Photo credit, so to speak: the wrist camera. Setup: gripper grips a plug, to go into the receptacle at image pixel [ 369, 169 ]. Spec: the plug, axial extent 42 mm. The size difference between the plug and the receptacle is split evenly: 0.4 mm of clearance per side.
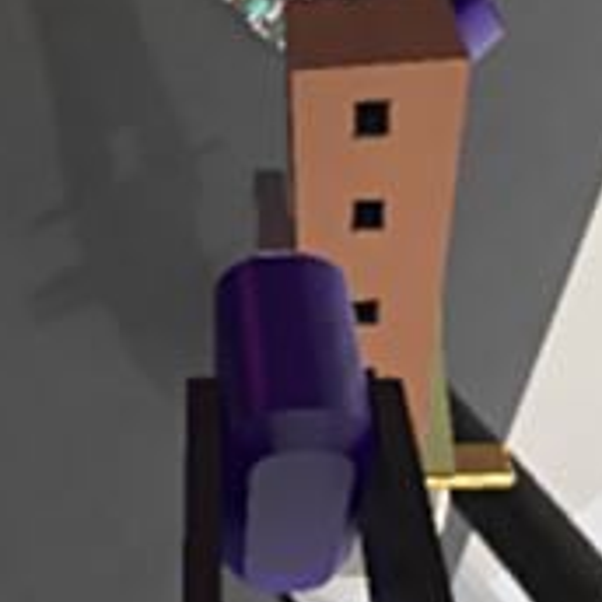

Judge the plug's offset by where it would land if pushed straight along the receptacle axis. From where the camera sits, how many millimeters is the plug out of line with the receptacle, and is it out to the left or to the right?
17.2 mm, to the left

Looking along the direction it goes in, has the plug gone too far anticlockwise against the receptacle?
No

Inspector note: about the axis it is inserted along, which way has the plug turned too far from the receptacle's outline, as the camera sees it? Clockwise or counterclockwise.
clockwise

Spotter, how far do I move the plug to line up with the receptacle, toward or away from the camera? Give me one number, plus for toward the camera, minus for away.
-5.4 mm
